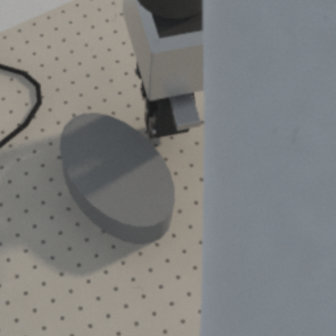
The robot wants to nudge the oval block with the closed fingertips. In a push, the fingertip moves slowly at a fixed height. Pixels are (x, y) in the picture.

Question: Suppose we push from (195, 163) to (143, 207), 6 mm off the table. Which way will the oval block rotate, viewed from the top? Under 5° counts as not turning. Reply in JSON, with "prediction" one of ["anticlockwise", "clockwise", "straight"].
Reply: {"prediction": "clockwise"}
